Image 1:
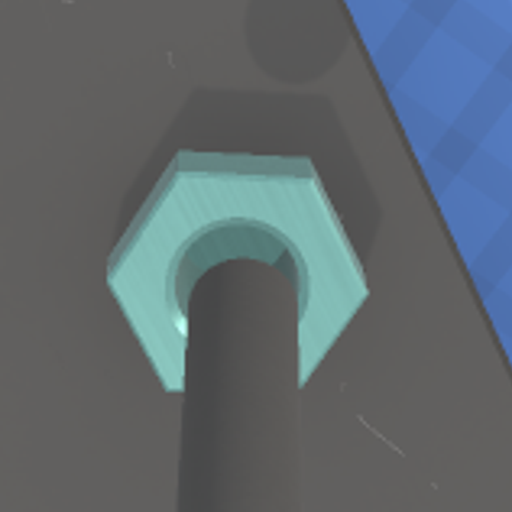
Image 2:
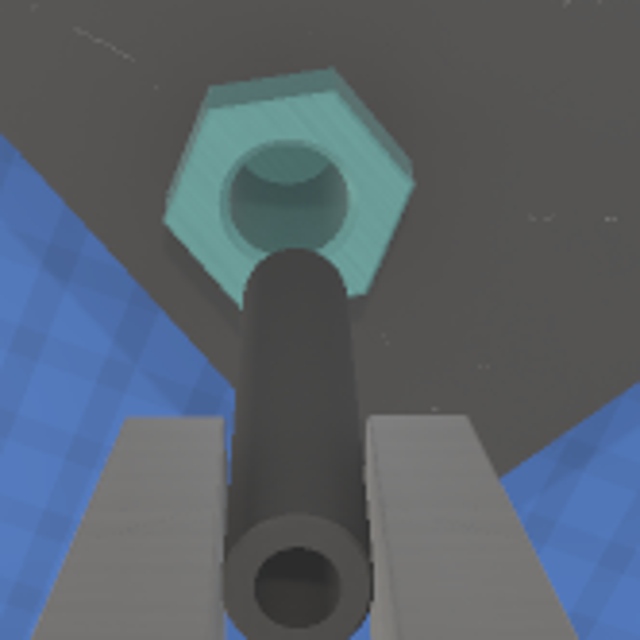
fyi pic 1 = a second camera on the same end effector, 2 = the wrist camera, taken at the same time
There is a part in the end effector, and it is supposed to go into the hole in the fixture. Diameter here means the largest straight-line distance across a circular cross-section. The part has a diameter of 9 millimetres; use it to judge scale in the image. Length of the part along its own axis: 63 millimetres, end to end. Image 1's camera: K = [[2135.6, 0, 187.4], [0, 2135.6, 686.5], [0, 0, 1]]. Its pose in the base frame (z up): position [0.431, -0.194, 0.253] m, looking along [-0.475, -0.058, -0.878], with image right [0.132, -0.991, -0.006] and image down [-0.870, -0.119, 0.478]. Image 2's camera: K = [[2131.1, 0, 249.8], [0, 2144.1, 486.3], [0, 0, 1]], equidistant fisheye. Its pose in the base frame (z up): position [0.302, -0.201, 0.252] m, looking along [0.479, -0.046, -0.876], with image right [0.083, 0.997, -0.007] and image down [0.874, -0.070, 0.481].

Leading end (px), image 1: [242, 308]
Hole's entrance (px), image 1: [237, 288]
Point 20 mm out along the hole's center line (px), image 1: [240, 367]
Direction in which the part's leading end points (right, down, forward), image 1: [0.03, -0.60, 0.80]
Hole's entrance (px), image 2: [288, 205]
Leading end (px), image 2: [295, 299]
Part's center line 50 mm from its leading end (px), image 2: [297, 506]
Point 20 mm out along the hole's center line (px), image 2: [291, 292]
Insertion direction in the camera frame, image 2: [0.01, -0.48, 0.88]
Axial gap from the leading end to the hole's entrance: 14.4 mm
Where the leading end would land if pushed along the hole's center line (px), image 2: [293, 235]
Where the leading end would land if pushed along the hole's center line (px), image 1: [240, 255]
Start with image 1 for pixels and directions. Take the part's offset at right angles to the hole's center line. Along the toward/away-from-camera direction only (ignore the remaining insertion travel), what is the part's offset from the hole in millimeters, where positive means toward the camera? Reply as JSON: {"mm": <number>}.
{"mm": 3.0}
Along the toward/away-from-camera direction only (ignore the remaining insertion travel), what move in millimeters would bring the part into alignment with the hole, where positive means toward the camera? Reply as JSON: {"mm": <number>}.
{"mm": -3.0}
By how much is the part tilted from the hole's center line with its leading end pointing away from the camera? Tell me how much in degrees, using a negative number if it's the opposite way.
-8
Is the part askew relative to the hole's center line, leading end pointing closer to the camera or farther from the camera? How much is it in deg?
Closer, 8°
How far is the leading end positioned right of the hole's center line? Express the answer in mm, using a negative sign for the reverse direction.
0.4
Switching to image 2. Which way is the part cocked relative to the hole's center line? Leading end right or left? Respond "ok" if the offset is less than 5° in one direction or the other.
ok
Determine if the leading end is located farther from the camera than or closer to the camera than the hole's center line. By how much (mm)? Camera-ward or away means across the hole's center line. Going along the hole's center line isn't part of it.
Farther, 3.0 mm
